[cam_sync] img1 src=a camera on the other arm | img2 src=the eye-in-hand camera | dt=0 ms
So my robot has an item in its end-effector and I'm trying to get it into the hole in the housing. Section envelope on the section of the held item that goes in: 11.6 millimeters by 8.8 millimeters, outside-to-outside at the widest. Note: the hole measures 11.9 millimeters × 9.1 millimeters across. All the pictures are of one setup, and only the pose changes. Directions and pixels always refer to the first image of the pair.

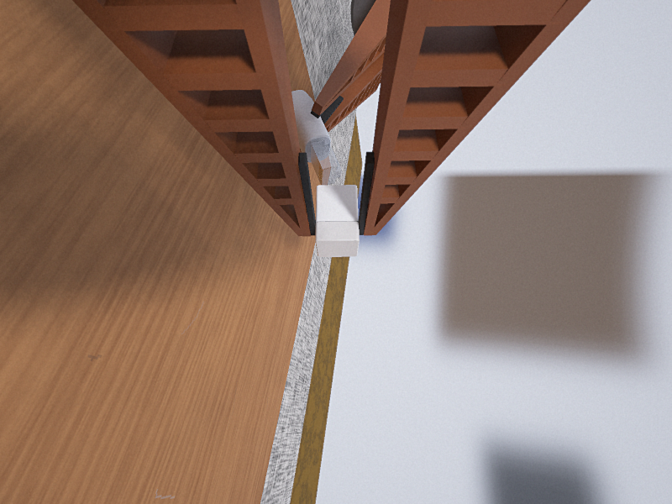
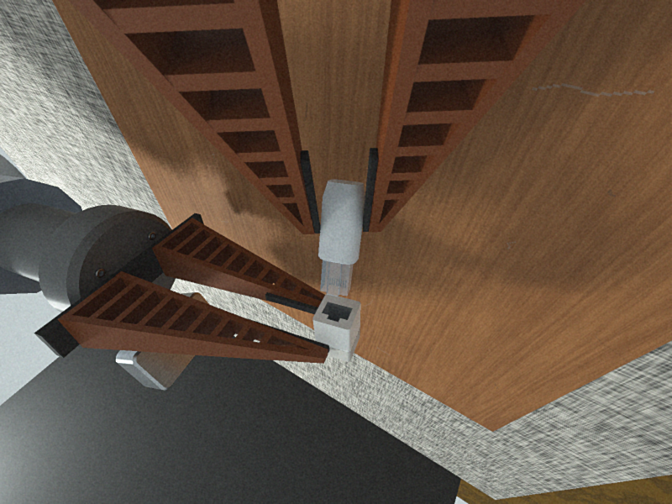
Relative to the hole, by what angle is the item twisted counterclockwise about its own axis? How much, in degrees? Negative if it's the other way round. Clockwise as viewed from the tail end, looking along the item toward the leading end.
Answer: 6

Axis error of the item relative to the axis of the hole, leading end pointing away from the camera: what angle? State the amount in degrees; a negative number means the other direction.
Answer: 0

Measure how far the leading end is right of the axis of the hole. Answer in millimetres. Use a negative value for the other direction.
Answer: -3

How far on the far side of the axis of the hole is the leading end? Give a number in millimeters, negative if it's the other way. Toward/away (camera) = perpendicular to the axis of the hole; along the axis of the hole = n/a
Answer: -2

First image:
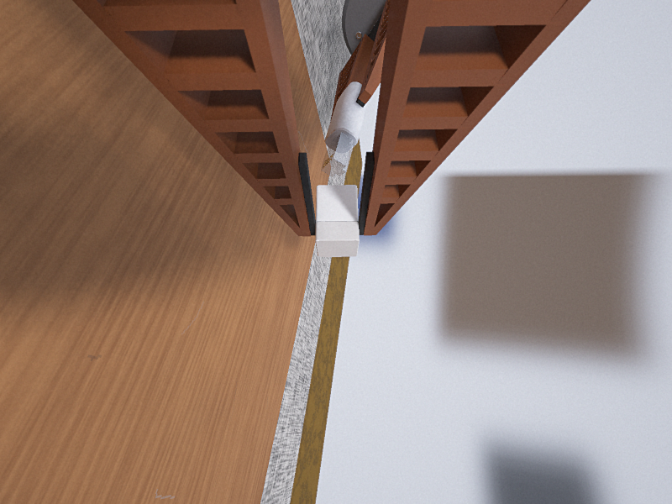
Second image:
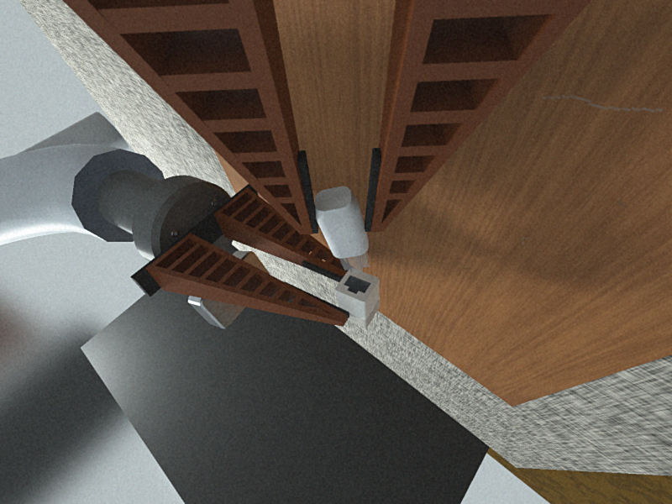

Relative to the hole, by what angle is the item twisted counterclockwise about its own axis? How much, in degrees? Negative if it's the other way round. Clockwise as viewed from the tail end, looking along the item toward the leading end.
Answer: 32

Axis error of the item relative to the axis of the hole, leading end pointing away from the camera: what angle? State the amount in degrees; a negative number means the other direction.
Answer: 0

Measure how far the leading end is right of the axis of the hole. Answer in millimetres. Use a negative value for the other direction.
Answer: -1

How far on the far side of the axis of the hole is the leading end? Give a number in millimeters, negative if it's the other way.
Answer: 0

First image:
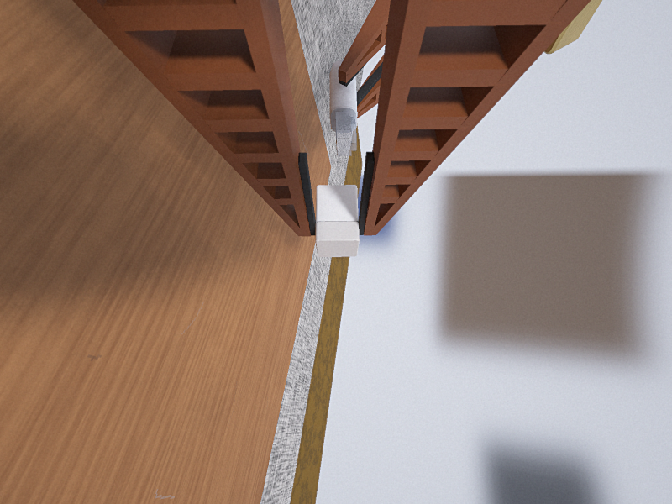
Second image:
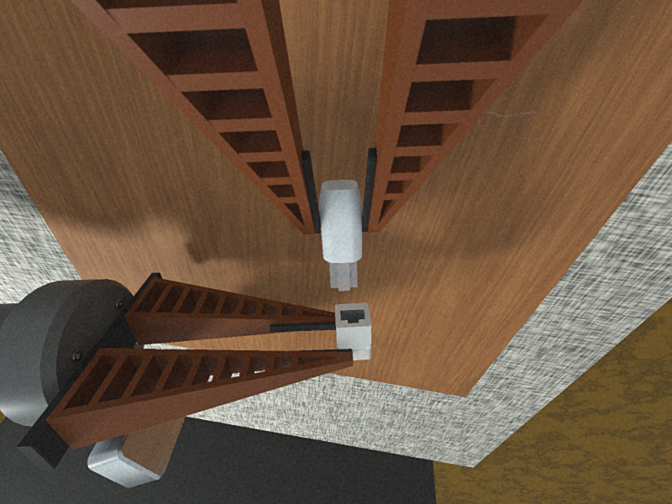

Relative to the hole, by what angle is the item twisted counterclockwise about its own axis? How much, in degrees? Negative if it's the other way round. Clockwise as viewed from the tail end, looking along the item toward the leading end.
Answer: -2

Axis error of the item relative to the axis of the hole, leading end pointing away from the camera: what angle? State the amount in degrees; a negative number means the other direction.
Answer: 0

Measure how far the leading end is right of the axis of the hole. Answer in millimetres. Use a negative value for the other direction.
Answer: 3

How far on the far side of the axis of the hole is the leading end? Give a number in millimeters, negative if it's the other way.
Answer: -4
